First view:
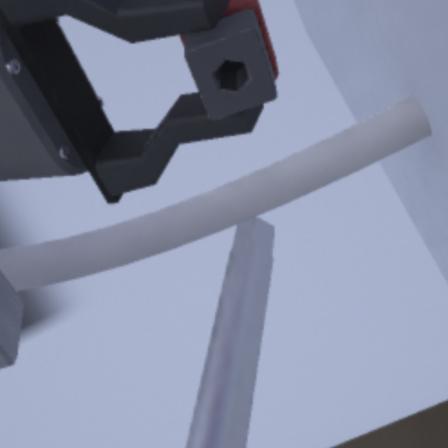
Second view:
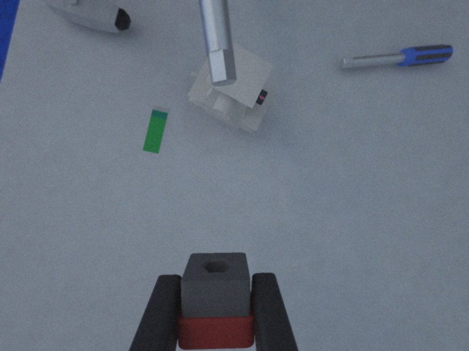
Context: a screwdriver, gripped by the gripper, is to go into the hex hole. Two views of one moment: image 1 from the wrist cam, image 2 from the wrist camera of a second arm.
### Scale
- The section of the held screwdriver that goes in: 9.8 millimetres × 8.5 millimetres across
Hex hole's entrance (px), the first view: [232, 77]
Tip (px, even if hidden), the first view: [255, 232]
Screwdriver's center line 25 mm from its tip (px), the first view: [242, 304]
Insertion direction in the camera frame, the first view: [-0.02, -0.73, 0.68]
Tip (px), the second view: [224, 84]
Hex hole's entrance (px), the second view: [217, 265]
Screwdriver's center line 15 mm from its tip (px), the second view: [218, 38]
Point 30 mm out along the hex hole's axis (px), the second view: [216, 187]
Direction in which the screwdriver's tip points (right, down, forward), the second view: [0.13, 0.96, 0.23]
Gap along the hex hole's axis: 67.5 mm
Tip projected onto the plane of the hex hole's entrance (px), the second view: [225, 262]
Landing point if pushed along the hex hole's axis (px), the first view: [241, 84]
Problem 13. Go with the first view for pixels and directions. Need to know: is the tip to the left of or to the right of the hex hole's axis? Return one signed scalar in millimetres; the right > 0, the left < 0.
2.6
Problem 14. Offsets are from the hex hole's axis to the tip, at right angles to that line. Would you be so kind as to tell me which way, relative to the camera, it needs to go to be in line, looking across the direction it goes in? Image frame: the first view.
Toward the camera
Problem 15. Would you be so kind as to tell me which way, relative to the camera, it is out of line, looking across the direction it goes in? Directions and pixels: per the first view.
Away from the camera
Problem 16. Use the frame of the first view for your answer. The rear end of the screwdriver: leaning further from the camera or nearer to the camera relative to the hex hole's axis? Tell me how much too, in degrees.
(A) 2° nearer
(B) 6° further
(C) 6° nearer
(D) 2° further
C
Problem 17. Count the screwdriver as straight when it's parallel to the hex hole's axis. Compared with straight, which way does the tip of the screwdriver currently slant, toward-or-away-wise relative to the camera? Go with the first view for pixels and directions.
Away from the camera
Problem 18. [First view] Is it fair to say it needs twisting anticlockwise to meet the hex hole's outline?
Yes
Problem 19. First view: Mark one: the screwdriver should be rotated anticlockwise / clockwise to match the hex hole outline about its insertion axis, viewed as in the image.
anticlockwise
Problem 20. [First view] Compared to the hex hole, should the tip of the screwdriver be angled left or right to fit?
Left.
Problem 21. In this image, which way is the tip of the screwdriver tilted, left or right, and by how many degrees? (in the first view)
Right, 9 degrees
